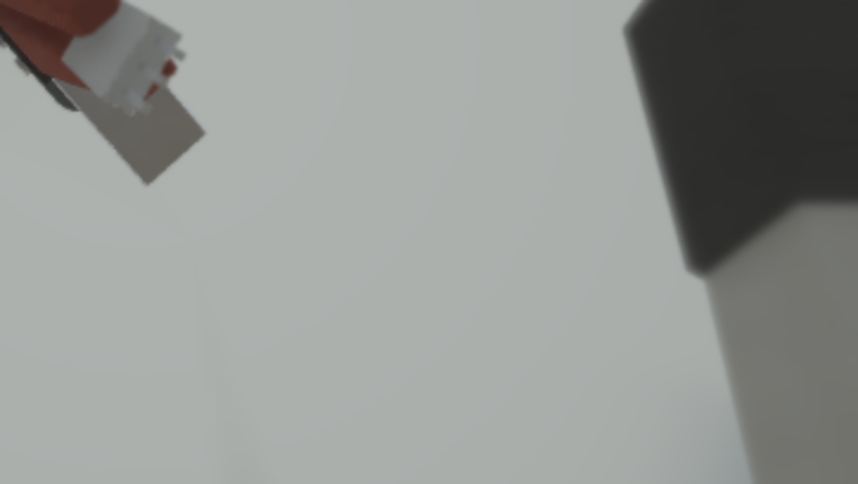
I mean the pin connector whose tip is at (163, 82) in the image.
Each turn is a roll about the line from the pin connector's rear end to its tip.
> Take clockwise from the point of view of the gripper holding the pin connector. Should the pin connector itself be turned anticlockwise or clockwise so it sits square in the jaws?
anticlockwise
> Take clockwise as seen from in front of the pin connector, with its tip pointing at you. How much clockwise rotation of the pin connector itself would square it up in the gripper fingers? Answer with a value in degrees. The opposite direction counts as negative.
17
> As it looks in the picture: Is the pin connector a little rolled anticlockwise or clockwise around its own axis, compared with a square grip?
anticlockwise
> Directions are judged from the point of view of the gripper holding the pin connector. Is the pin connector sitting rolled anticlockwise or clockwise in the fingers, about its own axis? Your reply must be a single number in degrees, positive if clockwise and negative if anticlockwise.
17
